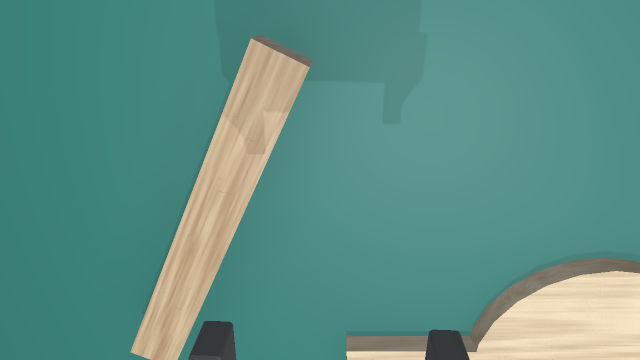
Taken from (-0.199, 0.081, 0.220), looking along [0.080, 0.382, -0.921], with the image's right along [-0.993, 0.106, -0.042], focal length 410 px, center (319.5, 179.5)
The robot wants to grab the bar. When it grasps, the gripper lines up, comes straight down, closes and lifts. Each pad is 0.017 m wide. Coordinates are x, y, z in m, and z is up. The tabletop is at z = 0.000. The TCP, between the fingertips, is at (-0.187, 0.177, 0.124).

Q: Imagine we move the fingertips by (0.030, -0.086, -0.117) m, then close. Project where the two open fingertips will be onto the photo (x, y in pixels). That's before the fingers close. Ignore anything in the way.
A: (199, 37) and (316, 38)

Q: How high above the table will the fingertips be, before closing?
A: 0.008 m

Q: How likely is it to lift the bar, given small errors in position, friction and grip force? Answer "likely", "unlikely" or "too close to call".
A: too close to call

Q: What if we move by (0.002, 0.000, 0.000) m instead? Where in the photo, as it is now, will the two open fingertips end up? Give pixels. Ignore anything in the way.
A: (228, 346) and (417, 354)

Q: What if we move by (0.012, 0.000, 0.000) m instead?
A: (198, 348) and (385, 356)

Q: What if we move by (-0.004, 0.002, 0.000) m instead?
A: (249, 350) and (439, 358)

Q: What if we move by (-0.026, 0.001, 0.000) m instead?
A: (319, 345) and (512, 353)
